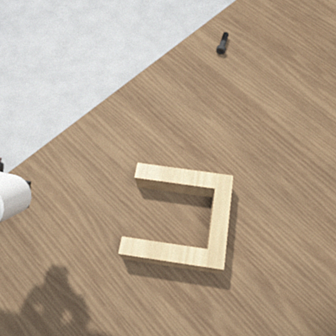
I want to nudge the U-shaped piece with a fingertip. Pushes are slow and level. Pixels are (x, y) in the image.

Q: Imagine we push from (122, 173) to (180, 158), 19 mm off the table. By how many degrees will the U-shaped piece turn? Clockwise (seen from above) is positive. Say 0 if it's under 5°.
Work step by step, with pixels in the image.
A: In the image, it goes mostly right.
The center of mass is at (187, 218).
The push's line passes above the center of mass.
Pushing right, above the center of mass, turns it clockwise.
Answer: 34
